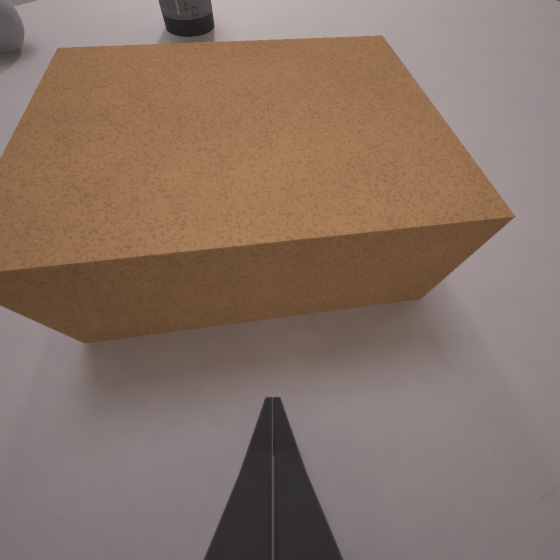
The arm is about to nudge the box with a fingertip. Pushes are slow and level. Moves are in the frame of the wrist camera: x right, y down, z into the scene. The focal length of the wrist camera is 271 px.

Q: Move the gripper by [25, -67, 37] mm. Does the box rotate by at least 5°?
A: Yes
